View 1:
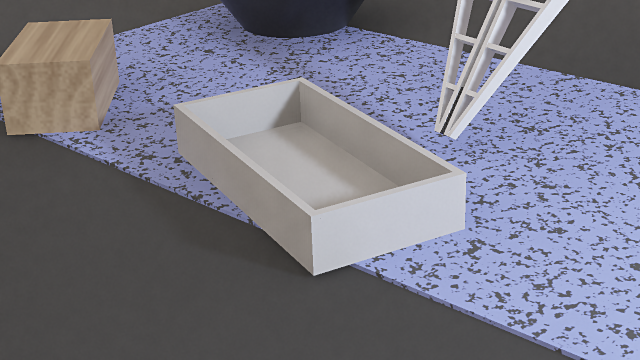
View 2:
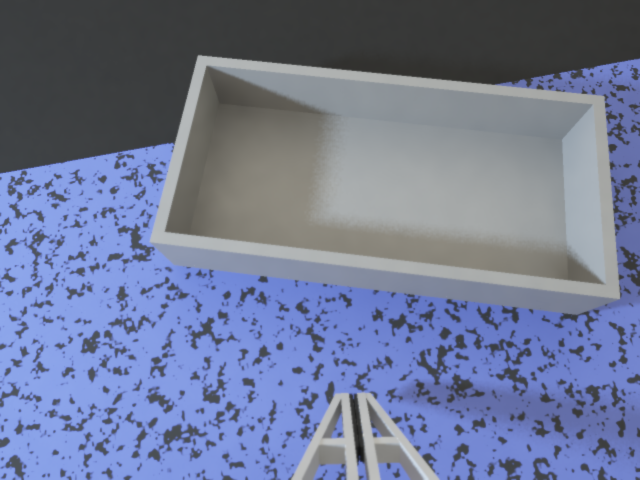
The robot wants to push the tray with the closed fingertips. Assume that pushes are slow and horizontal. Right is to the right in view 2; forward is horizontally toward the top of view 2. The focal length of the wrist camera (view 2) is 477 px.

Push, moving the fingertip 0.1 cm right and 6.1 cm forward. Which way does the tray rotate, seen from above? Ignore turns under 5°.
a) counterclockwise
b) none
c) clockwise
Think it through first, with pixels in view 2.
The push goes from [352, 400] to [350, 221].
In view 2, it goes mostly up.
The center of mass is at [382, 187].
The push's line passes left of the center of mass.
Pushing up, left of the center of mass, turns it clockwise.
Answer: c

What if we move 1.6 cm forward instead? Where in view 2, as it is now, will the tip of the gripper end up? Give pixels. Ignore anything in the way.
[351, 347]

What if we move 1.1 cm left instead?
[319, 400]
